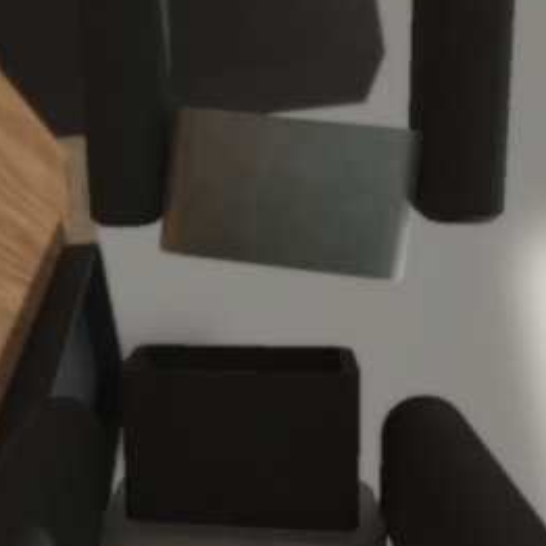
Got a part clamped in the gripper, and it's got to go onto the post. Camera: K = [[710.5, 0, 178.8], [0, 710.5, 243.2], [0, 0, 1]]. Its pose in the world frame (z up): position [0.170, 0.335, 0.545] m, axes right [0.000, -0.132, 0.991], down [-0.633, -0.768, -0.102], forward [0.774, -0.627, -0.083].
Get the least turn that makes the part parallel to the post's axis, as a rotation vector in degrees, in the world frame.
[-6, 4, 0]

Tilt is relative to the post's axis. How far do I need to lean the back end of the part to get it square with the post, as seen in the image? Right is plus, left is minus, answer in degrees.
-7°

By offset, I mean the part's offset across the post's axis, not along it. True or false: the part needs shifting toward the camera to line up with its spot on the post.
True

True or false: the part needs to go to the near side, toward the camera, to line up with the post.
True

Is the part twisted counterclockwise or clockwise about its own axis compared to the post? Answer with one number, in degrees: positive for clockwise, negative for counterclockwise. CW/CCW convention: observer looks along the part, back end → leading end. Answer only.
0

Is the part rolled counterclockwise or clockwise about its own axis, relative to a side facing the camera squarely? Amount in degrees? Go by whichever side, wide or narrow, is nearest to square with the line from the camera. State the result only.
1° counterclockwise

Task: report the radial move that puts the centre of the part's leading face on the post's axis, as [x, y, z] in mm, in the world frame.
[-13.4, 9.3, -6.7]
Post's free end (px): (239, 358)
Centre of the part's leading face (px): (277, 259)
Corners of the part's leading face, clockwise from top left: (154, 252), (172, 239), (386, 264), (407, 283)
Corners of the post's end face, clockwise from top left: (138, 343), (351, 346), (362, 375), (117, 370)
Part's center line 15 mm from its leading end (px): (288, 168)
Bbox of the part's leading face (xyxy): [154, 239, 407, 283]
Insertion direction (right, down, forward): [0.02, 0.99, 0.12]
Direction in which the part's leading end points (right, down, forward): [-0.10, 0.99, 0.13]
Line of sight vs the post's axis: 74°
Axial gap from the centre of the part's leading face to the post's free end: 12.2 mm
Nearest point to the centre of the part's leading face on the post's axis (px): (238, 275)
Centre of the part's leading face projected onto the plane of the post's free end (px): (278, 331)
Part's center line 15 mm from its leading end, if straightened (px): (277, 168)
